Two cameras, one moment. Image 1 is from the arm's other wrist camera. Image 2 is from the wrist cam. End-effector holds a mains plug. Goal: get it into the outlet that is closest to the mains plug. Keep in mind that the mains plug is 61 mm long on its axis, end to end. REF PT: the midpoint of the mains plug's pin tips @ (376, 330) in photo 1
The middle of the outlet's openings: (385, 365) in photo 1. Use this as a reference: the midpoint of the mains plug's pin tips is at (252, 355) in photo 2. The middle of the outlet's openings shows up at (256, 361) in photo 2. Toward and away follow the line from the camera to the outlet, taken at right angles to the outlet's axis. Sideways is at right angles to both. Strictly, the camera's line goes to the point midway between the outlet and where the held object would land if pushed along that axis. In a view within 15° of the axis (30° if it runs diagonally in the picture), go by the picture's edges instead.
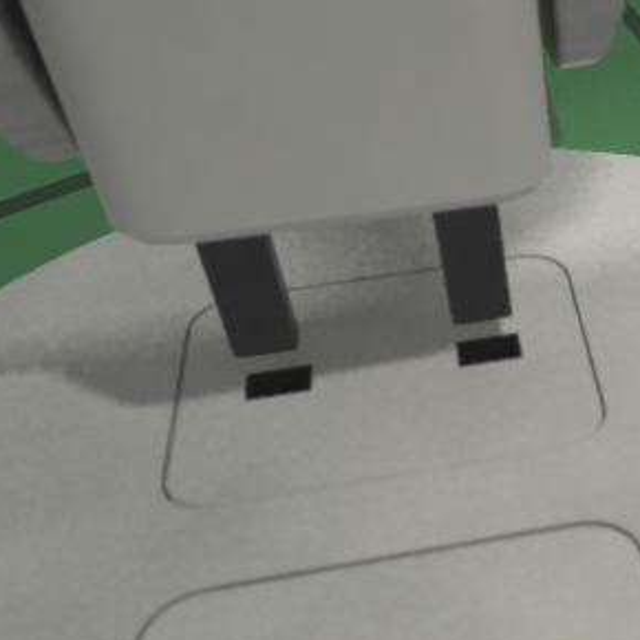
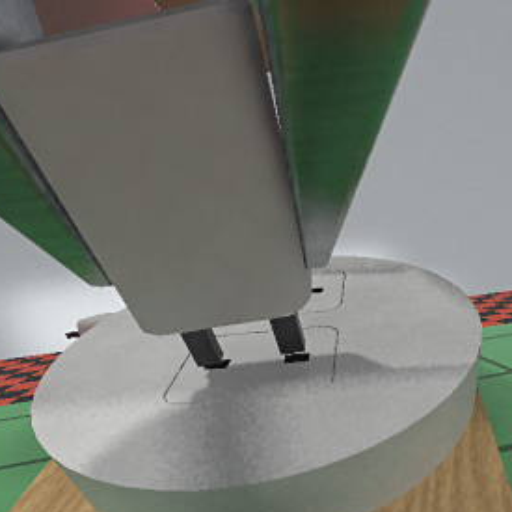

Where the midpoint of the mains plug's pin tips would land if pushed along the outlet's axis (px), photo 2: (255, 365)

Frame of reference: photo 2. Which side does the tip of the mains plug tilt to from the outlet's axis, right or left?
Right

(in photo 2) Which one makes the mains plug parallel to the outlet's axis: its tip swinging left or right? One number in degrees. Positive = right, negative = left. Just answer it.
-4.3
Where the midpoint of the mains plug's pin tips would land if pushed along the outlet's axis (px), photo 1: (383, 353)
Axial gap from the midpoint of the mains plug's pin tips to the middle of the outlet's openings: 3.0 mm
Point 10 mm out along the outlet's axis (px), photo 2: (246, 326)

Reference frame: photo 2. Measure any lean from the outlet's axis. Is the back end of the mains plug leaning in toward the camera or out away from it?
toward

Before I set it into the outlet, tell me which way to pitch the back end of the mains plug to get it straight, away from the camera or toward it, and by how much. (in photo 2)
Away from the camera by 6.8°

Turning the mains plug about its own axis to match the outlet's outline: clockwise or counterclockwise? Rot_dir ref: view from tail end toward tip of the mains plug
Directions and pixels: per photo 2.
Clockwise

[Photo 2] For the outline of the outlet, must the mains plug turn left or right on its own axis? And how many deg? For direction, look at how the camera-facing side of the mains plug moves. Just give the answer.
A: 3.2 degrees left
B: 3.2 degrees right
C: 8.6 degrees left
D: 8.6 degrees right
A

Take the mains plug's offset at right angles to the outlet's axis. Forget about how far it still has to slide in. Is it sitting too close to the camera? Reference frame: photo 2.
Yes
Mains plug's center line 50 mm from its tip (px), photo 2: (154, 115)
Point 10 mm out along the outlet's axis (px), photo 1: (361, 285)
